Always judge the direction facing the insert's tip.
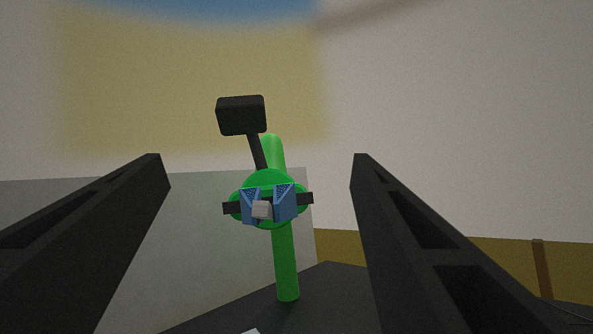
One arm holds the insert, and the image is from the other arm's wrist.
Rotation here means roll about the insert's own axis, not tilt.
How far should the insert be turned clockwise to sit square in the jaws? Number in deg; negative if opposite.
-9

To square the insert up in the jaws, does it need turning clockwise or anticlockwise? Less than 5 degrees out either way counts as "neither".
anticlockwise
